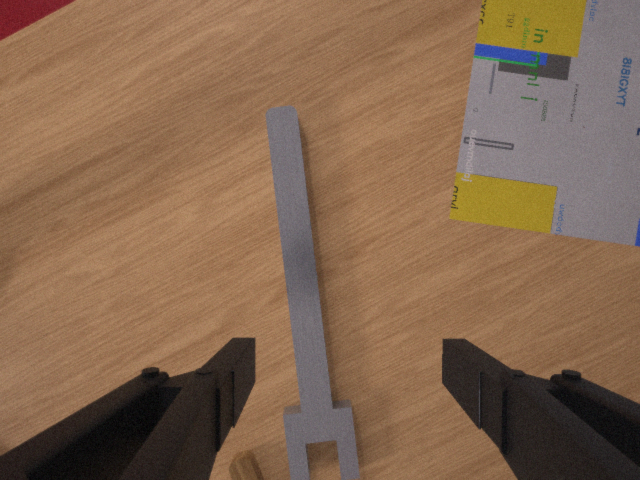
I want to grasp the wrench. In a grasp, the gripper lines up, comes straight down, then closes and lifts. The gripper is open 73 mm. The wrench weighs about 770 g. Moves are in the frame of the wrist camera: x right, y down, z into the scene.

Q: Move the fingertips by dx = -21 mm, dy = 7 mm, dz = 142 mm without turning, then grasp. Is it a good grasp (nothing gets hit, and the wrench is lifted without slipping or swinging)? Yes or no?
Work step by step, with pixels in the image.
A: Open fingertips: [257, 311] and [354, 311]
Their height above the table: 6 mm
Way in: clear.
The fingers overlap it by 8 mm from their tips.
Width at the pads: 24 mm
Once gripped, the pads press on it about 5° from head-on.
Weight: about 770 g
Center of mass: [305, 311], 1 mm horizontally from the middle of where it's gripped
The pads can hold that.
Answer: Yes

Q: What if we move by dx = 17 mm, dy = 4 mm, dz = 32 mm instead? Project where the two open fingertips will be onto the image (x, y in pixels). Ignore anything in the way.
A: [302, 347] and [456, 347]

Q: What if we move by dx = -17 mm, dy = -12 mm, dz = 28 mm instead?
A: [228, 316] and [385, 317]
